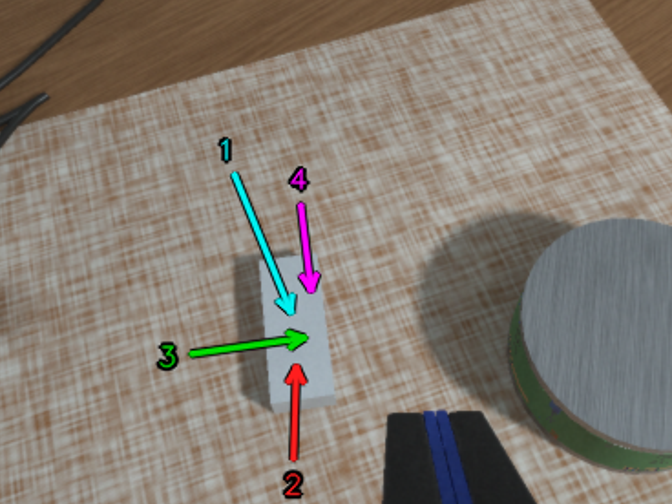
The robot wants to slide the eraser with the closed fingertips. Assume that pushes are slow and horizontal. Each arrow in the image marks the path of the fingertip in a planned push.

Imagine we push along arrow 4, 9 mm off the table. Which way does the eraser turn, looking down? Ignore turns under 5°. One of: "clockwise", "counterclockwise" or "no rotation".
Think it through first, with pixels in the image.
The push goes from (300, 205) to (311, 289).
In the image, it goes mostly down.
The center of mass is at (296, 330).
The push's line passes right of the center of mass.
Pushing down, right of the center of mass, turns it clockwise.
Answer: clockwise
